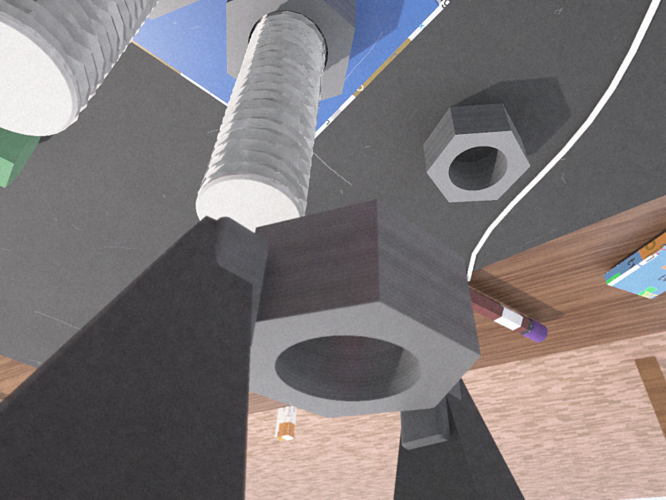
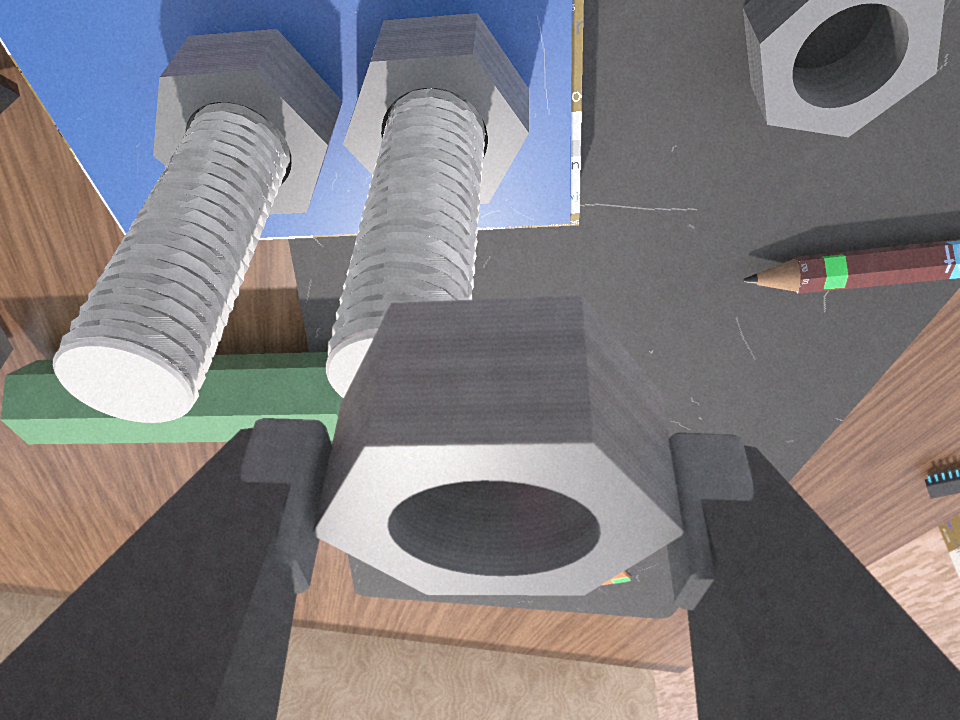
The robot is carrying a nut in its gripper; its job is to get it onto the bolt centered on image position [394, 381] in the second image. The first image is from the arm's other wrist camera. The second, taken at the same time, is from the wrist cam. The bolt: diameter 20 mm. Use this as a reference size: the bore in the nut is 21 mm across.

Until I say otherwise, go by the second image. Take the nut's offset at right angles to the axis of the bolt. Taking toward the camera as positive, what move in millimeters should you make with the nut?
-13.0 mm

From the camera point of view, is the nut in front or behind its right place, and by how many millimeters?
In front, 13.0 mm

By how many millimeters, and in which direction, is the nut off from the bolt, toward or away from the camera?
13.0 mm toward the camera

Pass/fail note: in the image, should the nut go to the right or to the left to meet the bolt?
To the left

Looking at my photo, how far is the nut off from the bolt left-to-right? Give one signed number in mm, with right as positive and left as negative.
+13.1 mm
